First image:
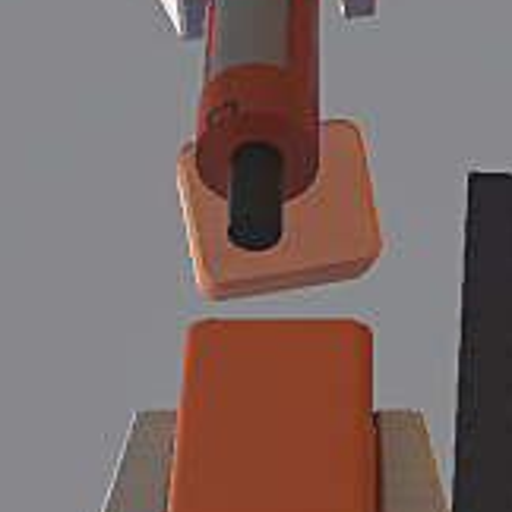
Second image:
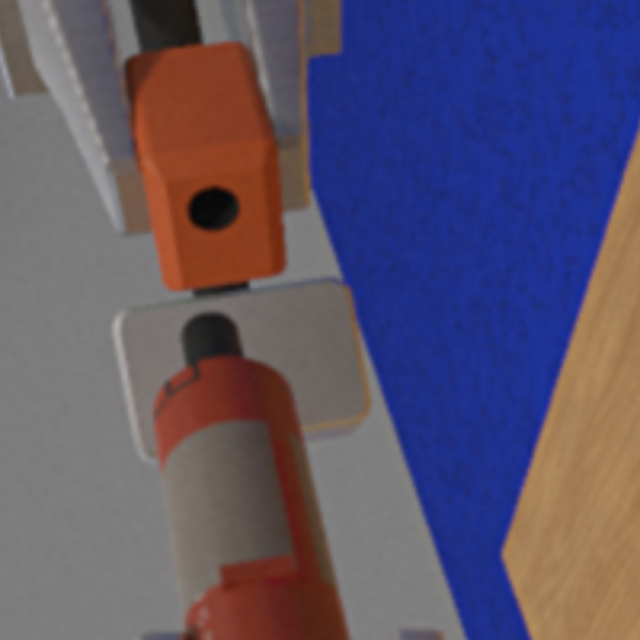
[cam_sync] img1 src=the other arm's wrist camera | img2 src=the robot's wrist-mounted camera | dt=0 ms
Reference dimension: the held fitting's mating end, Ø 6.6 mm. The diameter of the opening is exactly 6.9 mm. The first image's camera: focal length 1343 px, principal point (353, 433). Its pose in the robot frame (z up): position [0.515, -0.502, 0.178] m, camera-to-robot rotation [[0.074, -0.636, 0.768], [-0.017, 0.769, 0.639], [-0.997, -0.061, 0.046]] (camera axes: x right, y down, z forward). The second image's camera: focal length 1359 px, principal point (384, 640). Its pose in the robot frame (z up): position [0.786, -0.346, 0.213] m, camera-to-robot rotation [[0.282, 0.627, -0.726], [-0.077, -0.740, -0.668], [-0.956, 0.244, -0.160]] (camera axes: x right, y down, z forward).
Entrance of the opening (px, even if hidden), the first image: (279, 397)
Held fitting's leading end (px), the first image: (254, 232)
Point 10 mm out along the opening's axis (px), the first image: (282, 322)
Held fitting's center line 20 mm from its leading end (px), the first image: (258, 120)
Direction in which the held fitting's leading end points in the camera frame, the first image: [0.02, 0.80, -0.60]
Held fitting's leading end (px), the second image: (209, 333)
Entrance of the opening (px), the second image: (213, 209)
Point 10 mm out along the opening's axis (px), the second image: (225, 259)
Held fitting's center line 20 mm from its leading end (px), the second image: (234, 463)
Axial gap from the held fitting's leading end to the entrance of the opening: 29.2 mm
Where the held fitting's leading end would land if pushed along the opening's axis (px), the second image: (175, 175)
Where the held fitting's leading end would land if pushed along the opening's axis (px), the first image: (241, 432)

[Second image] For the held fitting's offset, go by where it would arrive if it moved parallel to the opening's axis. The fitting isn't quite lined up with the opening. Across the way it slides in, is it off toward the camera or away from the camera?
toward

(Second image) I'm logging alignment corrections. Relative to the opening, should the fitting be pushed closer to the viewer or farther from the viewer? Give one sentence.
It should be pushed farther from the viewer.

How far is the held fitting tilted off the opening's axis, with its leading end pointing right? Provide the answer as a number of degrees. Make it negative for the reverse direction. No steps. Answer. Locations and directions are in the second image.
+1.0

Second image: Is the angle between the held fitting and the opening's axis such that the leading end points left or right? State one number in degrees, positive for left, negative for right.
-1.0

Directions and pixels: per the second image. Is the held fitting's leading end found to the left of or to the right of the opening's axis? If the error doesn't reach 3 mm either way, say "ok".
Left

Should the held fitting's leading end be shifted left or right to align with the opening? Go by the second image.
Right
